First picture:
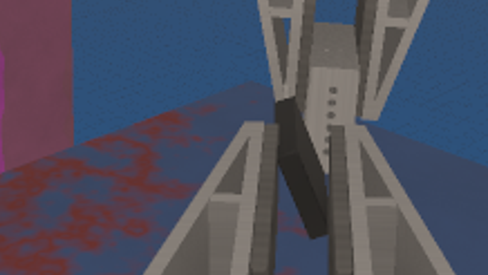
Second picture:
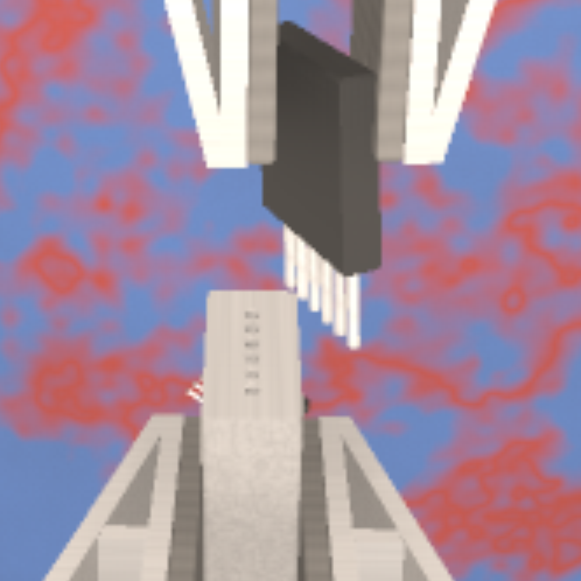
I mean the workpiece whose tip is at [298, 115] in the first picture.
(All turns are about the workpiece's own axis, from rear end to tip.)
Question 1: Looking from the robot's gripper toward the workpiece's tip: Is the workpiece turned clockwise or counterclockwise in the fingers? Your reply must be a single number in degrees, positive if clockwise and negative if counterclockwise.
-20
